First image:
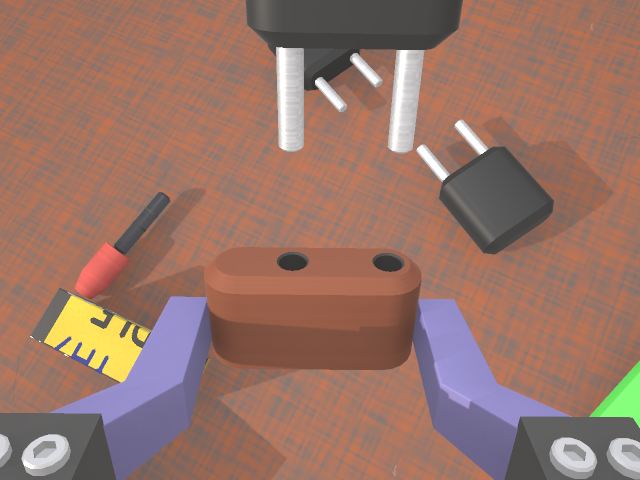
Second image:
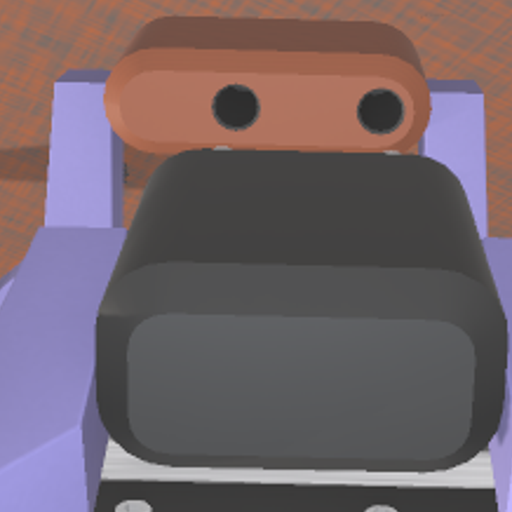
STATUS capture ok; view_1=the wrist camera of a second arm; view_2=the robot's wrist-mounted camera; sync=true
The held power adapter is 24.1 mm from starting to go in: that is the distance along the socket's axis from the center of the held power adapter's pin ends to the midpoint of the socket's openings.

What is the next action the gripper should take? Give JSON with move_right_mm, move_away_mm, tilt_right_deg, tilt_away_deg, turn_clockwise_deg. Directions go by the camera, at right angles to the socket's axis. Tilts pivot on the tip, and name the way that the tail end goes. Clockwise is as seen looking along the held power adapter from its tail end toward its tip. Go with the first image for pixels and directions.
{"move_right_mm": 0.0, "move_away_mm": -0.3, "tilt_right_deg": 0, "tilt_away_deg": 0, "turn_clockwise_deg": 0}
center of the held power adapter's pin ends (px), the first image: (345, 148)
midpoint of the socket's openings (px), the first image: (340, 261)
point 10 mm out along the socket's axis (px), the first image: (342, 218)
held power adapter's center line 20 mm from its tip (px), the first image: (351, 29)
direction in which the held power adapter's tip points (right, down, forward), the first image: [-0.02, 0.83, 0.56]
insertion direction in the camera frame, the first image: [-0.02, 0.83, 0.56]
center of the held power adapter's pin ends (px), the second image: (307, 165)
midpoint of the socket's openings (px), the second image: (308, 109)
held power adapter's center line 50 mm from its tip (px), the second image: (301, 375)
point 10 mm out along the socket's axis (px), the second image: (307, 131)
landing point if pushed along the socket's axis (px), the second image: (308, 107)
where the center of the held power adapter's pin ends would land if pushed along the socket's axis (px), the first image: (340, 260)
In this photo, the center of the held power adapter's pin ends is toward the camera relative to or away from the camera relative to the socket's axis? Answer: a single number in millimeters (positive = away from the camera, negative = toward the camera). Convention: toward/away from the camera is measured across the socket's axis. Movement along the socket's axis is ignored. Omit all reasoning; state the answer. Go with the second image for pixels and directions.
-0.3
